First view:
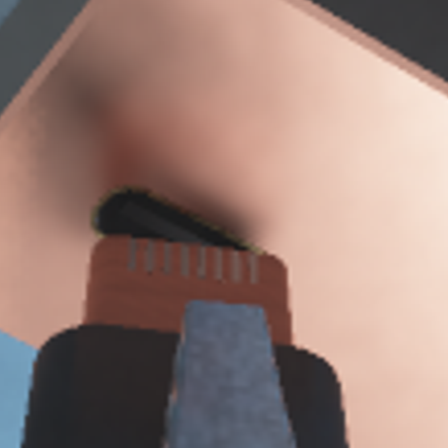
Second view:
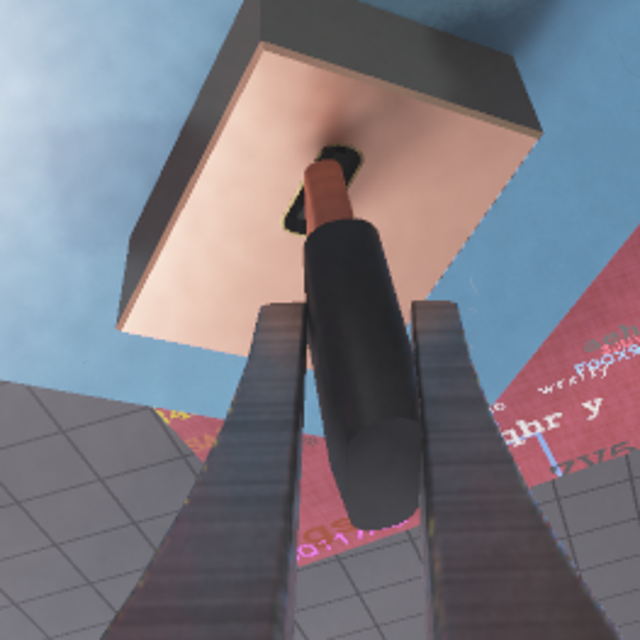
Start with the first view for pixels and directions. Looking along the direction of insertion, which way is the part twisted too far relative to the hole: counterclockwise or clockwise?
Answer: counterclockwise

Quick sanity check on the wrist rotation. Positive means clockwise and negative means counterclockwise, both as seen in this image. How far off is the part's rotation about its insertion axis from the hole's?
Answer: -25.7°

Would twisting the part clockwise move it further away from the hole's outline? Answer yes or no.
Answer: No

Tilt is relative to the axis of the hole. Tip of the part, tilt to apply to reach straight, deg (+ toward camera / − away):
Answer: 5.7°

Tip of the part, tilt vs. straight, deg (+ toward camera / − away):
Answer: -5.7°
